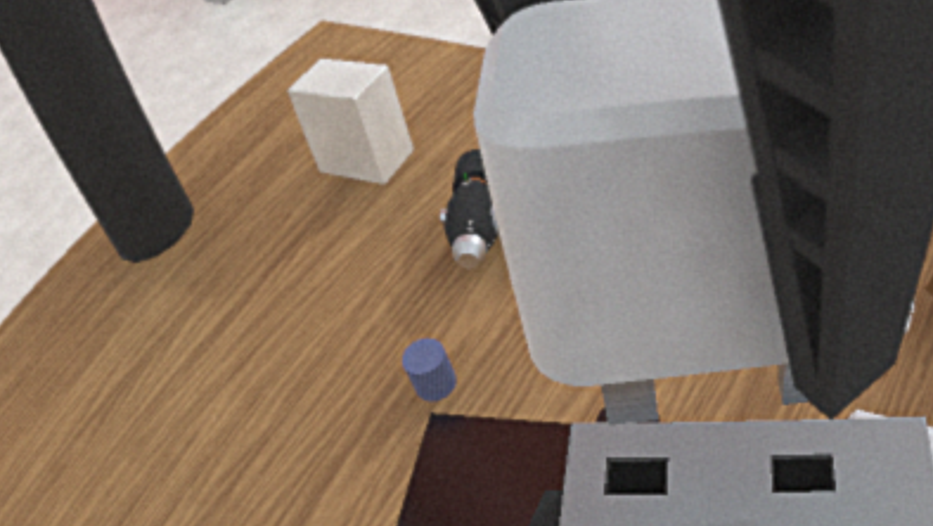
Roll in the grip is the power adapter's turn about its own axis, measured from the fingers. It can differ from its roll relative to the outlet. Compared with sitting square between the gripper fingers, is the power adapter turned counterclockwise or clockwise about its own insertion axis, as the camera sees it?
Clockwise
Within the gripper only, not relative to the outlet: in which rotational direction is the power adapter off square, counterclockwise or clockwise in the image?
Clockwise
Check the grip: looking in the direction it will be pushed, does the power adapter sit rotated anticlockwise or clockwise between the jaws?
It sits rotated clockwise between the jaws.
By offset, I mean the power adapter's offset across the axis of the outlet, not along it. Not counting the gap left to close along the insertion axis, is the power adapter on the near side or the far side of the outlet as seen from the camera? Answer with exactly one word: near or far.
far
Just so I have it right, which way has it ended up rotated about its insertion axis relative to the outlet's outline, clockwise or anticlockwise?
Anticlockwise
